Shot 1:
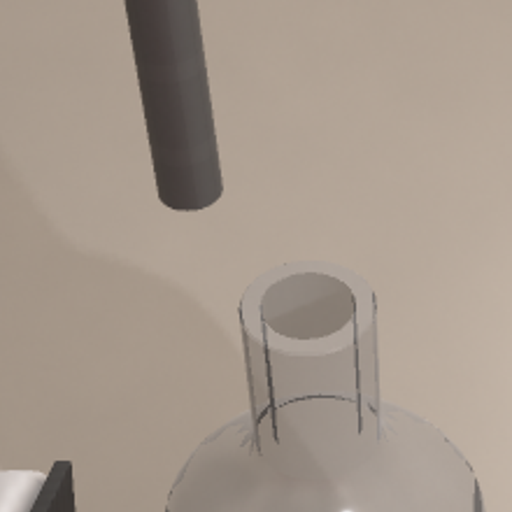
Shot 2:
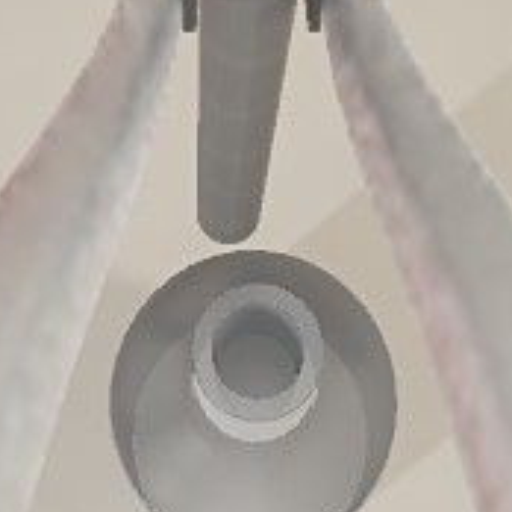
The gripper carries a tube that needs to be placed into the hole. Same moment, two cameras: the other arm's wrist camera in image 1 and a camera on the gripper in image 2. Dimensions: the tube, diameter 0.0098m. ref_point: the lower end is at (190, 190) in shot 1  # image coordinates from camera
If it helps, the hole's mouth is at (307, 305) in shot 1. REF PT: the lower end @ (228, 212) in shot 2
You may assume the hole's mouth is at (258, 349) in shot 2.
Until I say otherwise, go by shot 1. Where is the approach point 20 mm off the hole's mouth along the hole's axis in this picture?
(300, 212)

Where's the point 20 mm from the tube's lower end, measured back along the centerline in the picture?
(173, 79)

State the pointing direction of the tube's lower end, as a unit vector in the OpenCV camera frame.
[0.03, 0.67, 0.74]

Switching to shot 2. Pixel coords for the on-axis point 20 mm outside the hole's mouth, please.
(260, 327)

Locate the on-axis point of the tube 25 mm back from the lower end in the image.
(233, 158)

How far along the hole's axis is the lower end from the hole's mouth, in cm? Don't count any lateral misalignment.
2.76 cm

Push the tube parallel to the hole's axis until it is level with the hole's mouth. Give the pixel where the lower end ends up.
(229, 256)

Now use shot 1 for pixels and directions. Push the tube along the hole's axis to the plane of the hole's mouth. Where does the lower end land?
(208, 321)

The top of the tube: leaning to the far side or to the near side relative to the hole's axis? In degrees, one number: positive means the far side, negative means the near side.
2

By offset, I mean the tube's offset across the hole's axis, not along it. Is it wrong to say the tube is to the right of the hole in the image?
Yes

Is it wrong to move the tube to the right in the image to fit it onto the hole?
No

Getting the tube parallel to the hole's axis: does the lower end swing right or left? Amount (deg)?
1° left

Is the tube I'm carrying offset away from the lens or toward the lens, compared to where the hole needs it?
It's offset toward the lens.

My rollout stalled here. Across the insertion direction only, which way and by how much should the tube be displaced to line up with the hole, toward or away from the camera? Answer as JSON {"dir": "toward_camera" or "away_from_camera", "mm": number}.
{"dir": "away_from_camera", "mm": 1.3}

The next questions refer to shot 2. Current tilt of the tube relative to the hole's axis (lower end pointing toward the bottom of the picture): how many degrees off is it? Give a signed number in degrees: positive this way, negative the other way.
1
